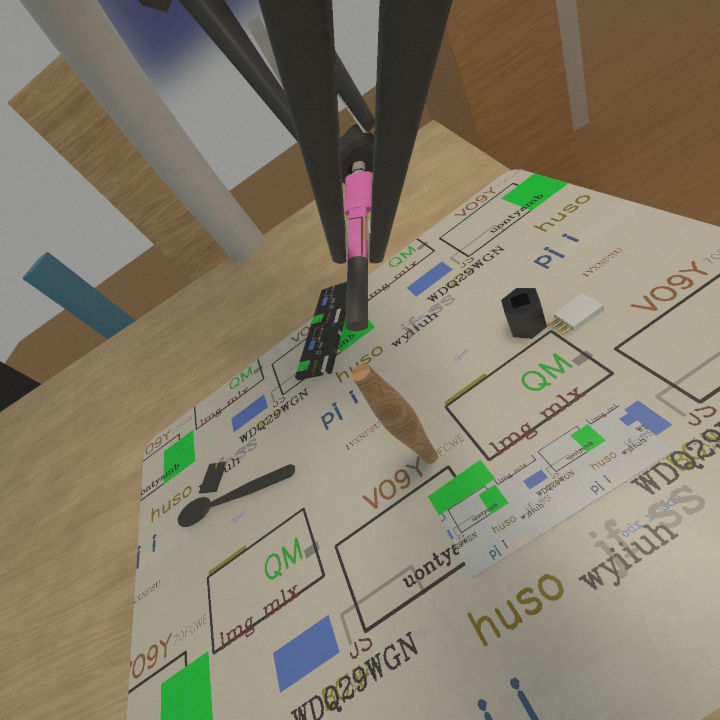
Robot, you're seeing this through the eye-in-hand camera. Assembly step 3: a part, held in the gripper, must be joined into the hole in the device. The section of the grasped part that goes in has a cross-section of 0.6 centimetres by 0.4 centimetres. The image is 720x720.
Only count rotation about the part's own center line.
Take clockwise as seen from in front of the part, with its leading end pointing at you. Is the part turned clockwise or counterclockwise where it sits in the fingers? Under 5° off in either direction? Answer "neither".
Clockwise

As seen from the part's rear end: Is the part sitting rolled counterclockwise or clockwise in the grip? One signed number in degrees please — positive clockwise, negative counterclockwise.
-12.4

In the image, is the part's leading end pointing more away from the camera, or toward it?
Away

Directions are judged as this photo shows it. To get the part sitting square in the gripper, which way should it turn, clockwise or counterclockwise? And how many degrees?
Clockwise, 12.4°
